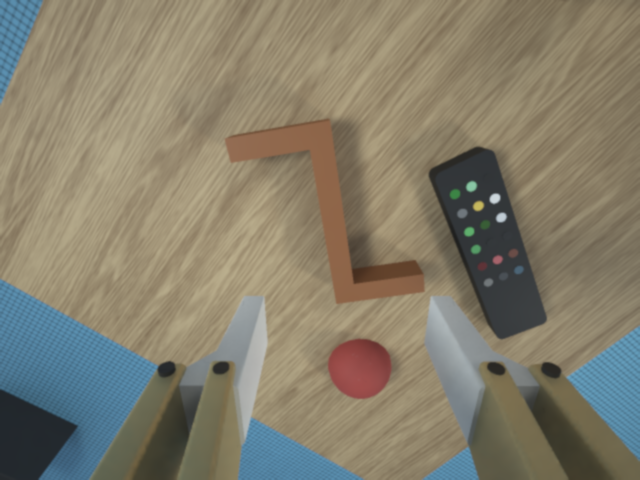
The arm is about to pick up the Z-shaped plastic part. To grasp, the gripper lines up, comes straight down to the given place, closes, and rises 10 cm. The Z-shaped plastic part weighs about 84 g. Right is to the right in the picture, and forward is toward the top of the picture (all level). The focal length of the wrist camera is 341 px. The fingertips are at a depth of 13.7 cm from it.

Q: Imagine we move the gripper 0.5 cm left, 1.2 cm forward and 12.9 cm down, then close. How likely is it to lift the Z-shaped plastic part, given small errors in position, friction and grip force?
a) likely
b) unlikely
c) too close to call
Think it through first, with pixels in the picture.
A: Open fingertips: [284, 201] and [372, 201]
Their height above the table: 0.8 cm
Way in: clear.
The fingers overlap it by 1.7 cm from their tips.
Width at the pads: 1.9 cm
Once gripped, the pads press on it head-on.
Weight: about 84 g
Center of mass: [333, 216], 1.0 cm horizontally from the middle of where it's gripped
The pads can hold that.
Answer: a

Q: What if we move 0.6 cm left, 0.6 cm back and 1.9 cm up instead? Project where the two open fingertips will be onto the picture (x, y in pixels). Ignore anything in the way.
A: [243, 367] and [424, 367]

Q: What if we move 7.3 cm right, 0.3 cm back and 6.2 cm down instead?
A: [409, 260] and [523, 260]
